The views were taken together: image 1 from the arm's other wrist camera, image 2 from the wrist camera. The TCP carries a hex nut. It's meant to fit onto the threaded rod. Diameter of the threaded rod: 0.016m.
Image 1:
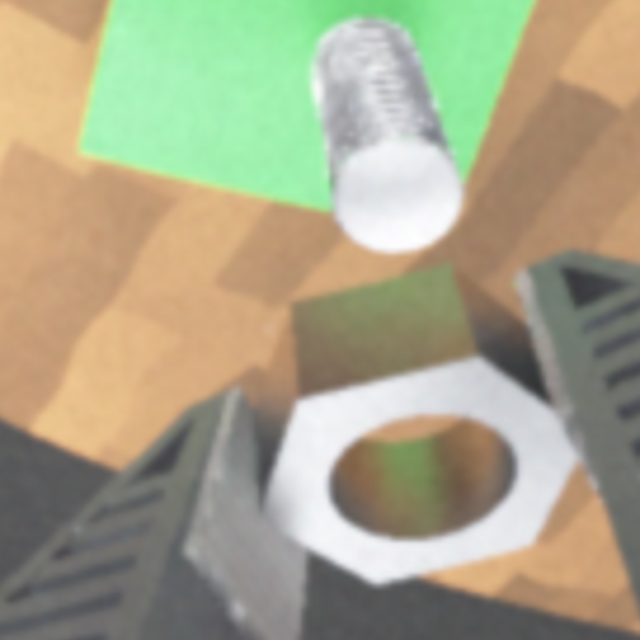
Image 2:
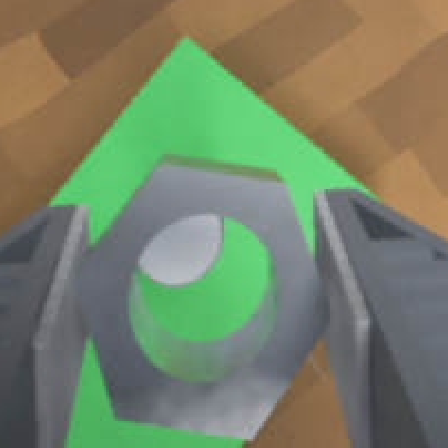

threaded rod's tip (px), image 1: (398, 199)
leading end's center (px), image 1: (401, 381)
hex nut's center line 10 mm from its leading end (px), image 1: (417, 452)
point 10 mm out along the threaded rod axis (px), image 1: (410, 248)
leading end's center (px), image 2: (203, 267)
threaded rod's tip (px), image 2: (176, 234)
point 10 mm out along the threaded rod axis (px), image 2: (174, 247)
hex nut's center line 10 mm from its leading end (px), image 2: (203, 288)
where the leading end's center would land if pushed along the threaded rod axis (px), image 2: (202, 225)
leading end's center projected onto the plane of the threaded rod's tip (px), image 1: (369, 220)
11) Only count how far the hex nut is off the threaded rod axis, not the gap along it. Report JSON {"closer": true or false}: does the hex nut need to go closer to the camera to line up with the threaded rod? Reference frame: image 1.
{"closer": true}
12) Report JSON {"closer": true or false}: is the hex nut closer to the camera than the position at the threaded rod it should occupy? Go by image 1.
{"closer": false}
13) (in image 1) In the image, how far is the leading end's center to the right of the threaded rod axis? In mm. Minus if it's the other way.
-3.8
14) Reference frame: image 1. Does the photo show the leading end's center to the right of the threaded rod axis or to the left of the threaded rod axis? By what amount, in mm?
left, 3.8 mm
